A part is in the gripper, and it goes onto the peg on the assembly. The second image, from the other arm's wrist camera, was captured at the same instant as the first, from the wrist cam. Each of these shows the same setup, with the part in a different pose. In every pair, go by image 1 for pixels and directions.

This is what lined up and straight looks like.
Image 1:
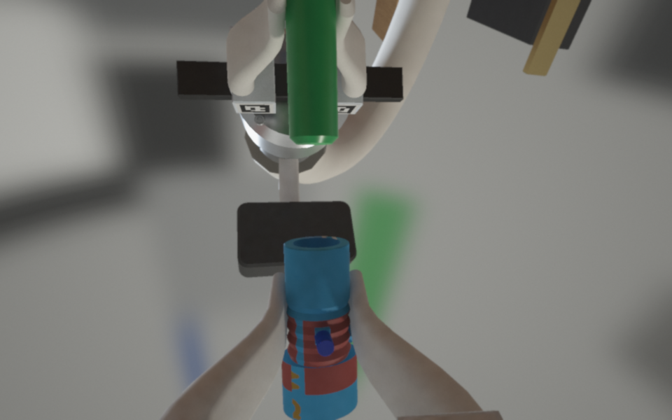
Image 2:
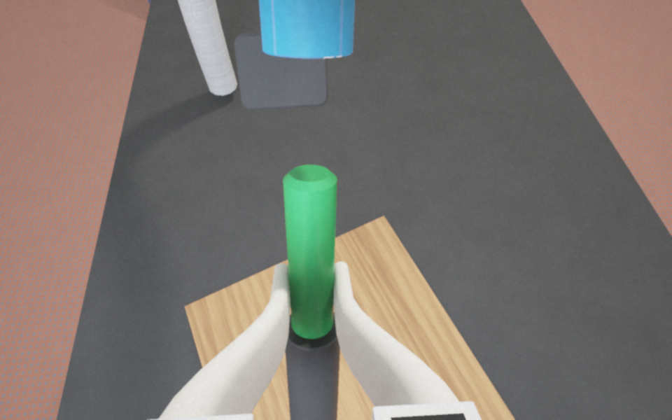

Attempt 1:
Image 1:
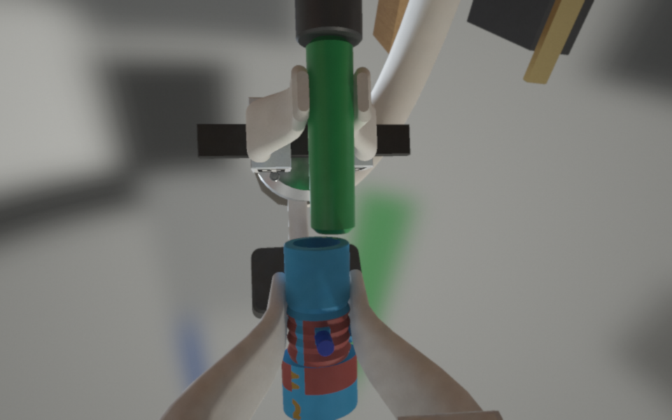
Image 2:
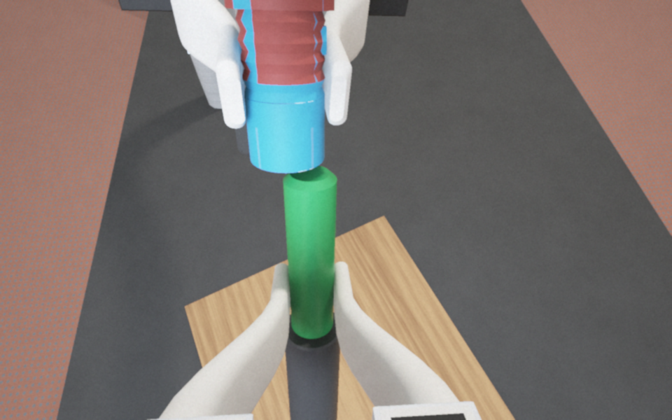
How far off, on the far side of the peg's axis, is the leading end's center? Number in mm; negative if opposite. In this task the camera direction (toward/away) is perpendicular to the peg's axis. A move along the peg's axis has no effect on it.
-6

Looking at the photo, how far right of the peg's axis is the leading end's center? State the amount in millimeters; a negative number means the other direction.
-5
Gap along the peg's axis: 2 mm

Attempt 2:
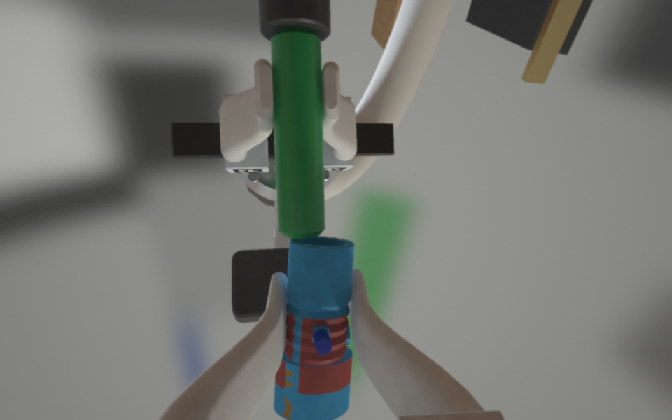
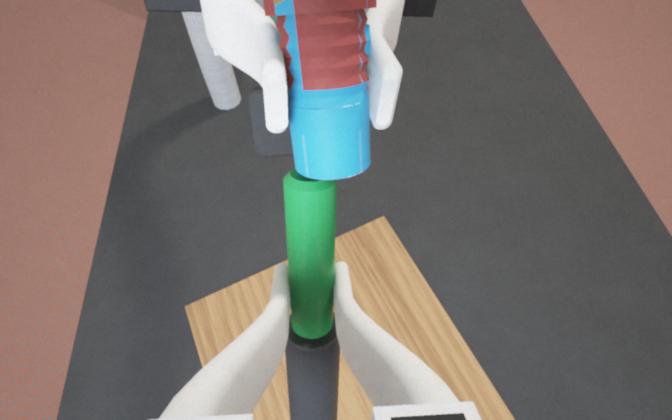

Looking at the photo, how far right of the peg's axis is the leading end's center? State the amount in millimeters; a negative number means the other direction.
+6
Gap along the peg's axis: 2 mm

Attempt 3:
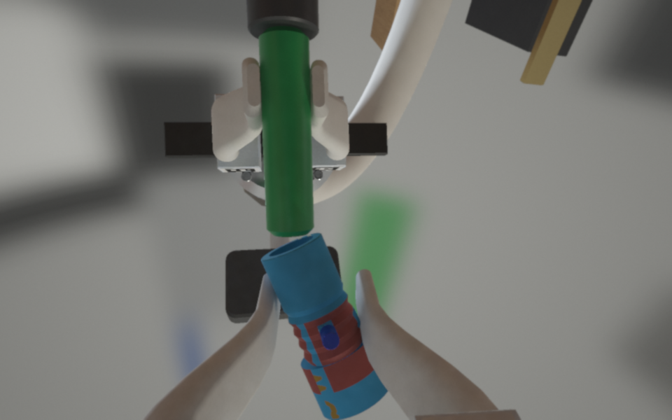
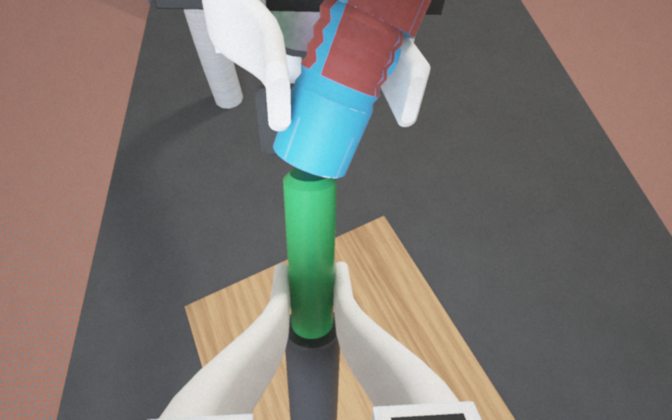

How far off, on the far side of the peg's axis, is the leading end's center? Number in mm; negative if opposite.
0

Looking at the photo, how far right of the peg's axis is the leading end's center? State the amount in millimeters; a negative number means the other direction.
0
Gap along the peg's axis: 4 mm

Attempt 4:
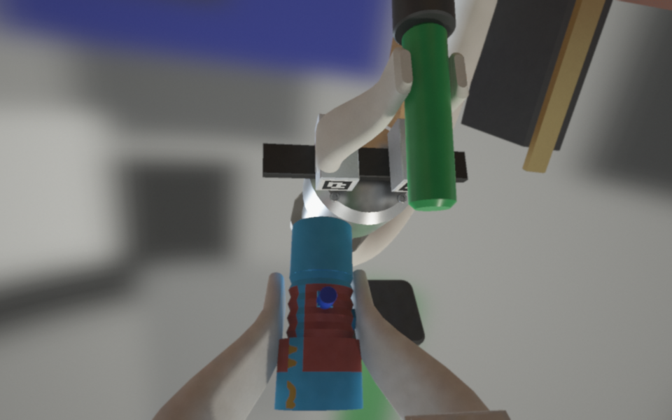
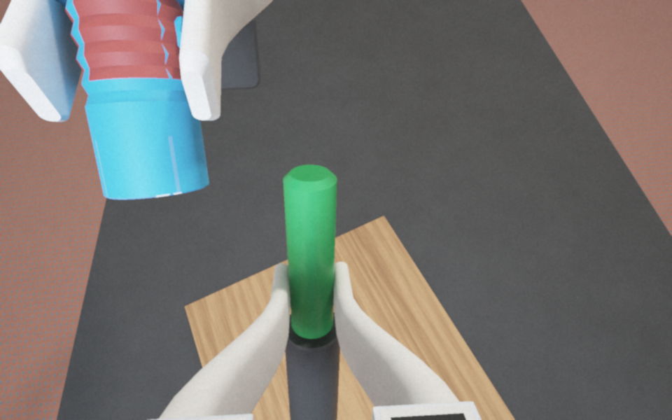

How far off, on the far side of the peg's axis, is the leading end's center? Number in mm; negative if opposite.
+8

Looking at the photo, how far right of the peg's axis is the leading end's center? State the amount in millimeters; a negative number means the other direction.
-34
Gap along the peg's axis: 4 mm

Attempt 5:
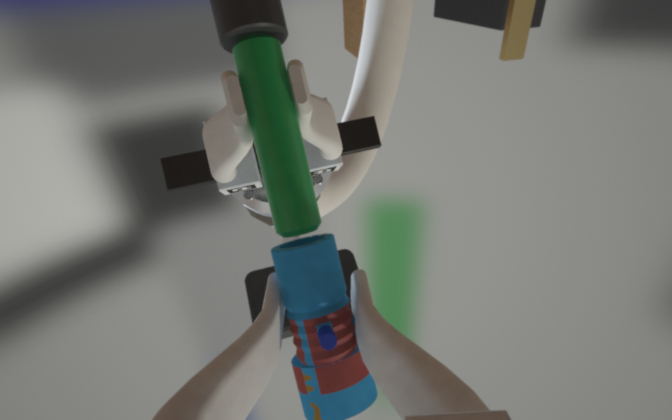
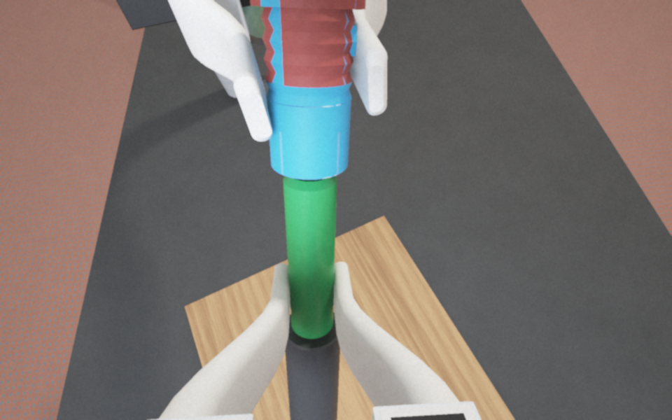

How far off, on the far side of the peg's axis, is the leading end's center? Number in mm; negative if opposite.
0

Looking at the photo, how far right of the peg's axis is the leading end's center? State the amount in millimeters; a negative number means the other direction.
0
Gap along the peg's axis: 3 mm
